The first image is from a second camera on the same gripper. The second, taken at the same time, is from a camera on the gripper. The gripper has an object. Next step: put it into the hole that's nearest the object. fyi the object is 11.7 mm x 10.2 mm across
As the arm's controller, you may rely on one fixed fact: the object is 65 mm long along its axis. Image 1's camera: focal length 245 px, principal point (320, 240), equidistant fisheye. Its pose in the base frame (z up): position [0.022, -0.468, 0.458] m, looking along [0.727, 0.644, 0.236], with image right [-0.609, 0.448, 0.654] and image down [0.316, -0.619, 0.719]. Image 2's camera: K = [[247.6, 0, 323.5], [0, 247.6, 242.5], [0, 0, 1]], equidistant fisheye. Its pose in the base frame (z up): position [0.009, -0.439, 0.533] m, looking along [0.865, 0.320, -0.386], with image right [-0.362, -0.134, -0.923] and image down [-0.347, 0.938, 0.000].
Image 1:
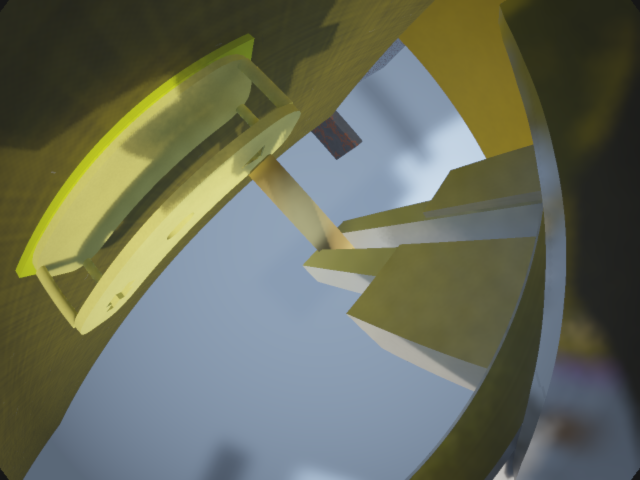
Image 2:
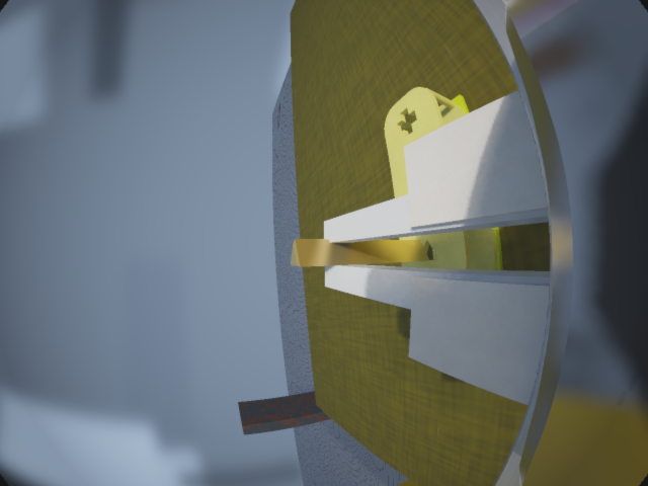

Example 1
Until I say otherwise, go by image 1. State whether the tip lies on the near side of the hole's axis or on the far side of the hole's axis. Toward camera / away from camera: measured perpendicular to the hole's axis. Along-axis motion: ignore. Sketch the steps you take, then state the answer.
Image 1: tip at (260, 163), hole at (255, 156)
Image 2: tip at (422, 253), hole at (427, 253)
Let g be the gap along the axis, d the offset away from image 1's camera, and s the offset to the right in image 1
s ≈ -0.3 mm
In image 1 it looks 3.1 mm out along the axis: 0.98 g + 0.19 d = 3.1
In image 2 it looks 3.0 mm out along the axis: 0.69 g + 0.68 d - 0.25 s = 3.0
Solving: g = 2.9 mm, d = 1.4 mm
=> Far side
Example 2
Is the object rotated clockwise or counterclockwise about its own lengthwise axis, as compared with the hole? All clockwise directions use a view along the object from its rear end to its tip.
Clockwise
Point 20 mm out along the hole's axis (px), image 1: (290, 195)
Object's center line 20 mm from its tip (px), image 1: (294, 201)
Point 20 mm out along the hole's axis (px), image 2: (398, 254)
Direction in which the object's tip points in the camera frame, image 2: [0.92, 0.00, 0.39]
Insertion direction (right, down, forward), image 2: [0.92, 0.00, 0.39]
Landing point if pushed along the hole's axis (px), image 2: (425, 253)
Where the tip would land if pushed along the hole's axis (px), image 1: (255, 157)
